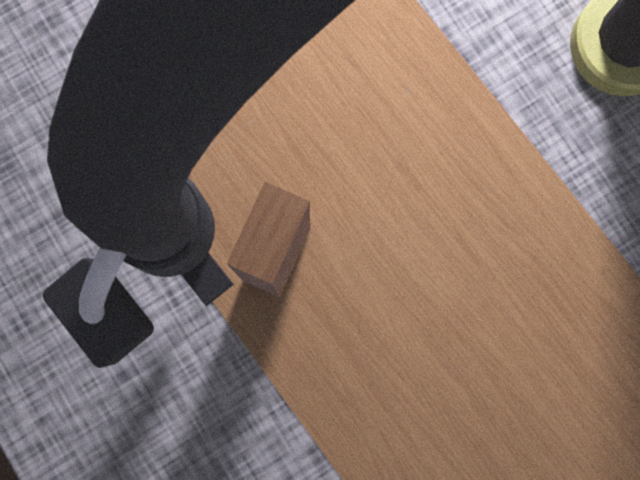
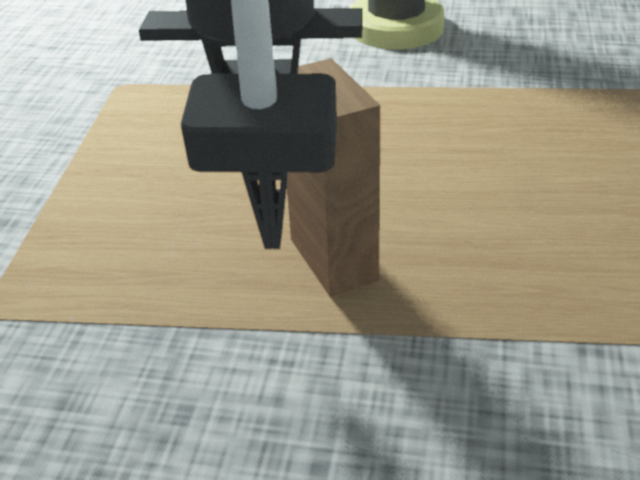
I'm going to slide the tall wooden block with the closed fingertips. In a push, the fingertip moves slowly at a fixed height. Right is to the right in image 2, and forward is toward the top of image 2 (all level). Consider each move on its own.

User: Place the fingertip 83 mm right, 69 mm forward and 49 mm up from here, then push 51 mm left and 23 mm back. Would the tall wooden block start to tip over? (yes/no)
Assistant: yes

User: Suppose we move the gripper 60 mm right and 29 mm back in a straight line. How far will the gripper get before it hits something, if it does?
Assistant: All the way

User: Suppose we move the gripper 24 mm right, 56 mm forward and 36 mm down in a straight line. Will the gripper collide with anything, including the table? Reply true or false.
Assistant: true

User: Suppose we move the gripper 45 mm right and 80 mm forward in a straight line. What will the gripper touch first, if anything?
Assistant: The tall wooden block
